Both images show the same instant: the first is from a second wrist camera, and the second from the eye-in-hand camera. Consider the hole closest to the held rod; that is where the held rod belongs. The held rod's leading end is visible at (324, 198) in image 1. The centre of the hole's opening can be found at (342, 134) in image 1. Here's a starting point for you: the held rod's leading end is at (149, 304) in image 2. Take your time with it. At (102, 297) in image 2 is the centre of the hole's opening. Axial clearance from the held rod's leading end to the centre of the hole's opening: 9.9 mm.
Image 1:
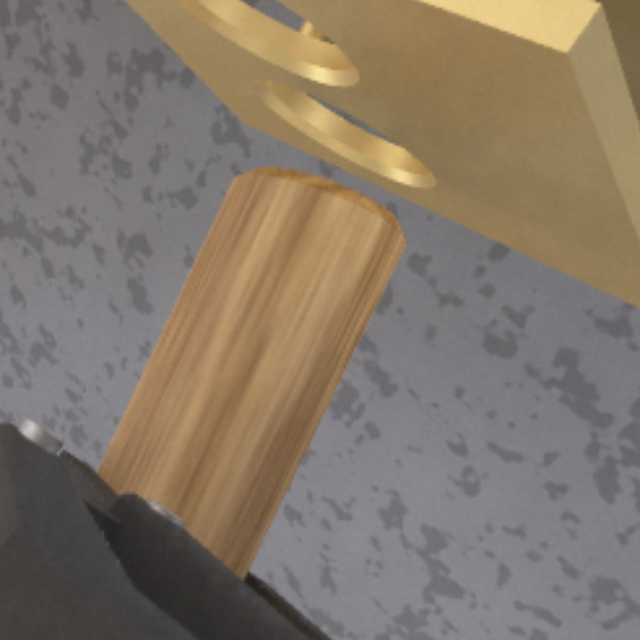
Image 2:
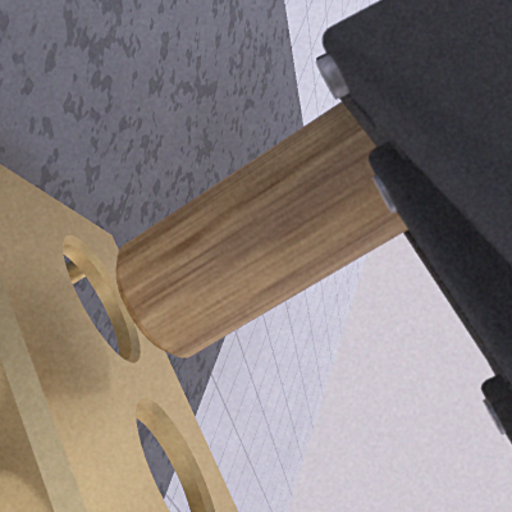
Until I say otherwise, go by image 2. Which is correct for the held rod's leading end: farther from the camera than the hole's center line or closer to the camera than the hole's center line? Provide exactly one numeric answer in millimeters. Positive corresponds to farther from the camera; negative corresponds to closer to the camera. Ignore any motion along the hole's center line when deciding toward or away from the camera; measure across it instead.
-10
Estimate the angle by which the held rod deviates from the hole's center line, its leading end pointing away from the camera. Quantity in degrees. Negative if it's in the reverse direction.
10
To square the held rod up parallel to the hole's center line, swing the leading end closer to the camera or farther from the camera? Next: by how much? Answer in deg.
Closer, 10 degrees
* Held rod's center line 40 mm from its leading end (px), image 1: (193, 474)
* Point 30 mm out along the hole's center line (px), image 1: (217, 320)
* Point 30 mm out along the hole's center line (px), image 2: (232, 222)
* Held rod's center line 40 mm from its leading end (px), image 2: (334, 189)
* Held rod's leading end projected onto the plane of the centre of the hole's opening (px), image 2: (104, 330)
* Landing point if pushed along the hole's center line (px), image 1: (369, 131)
